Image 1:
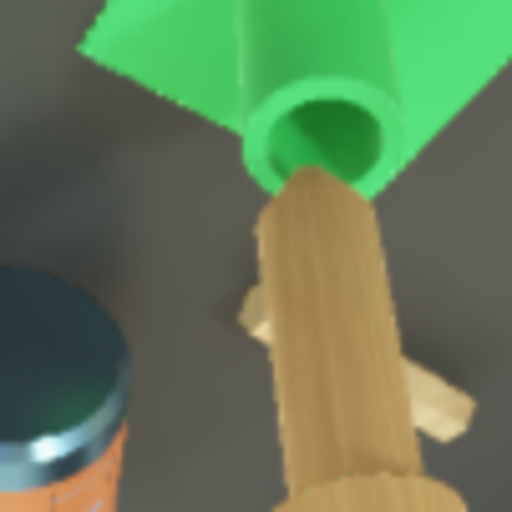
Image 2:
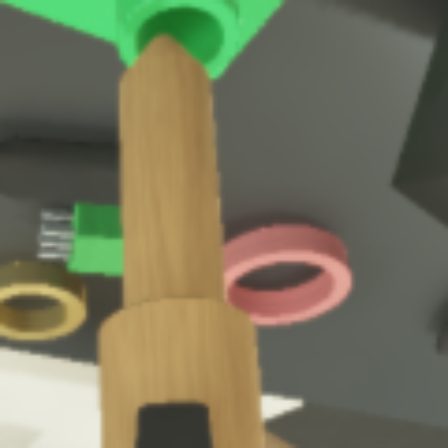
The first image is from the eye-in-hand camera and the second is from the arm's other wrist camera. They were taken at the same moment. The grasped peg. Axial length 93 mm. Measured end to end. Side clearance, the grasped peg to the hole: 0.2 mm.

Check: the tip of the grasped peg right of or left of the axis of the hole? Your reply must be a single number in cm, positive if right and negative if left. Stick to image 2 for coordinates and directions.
-0.3

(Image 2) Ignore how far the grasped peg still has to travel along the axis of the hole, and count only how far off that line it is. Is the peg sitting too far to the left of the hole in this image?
Yes

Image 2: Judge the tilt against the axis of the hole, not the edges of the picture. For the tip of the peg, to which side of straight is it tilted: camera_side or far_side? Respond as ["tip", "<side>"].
["tip", "camera_side"]

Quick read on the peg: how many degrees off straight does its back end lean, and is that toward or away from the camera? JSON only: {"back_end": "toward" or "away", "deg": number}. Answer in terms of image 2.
{"back_end": "away", "deg": 3}

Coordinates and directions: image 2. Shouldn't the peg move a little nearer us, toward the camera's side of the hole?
No

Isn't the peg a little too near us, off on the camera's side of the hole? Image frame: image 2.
Yes
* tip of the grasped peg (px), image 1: (308, 176)
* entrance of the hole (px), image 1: (324, 146)
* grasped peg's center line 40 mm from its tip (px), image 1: (348, 435)
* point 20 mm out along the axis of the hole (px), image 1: (336, 264)
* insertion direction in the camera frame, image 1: [-0.05, -0.85, 0.53]
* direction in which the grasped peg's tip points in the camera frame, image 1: [-0.10, -0.86, 0.51]
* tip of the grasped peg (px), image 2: (163, 44)
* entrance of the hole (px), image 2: (179, 41)
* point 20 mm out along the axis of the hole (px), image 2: (187, 135)
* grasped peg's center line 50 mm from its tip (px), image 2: (175, 319)
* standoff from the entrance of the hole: 0.2 cm
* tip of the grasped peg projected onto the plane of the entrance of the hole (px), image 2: (162, 33)
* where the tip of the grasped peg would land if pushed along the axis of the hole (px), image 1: (307, 163)

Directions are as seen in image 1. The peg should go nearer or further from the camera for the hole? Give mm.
Nearer, 2 mm.
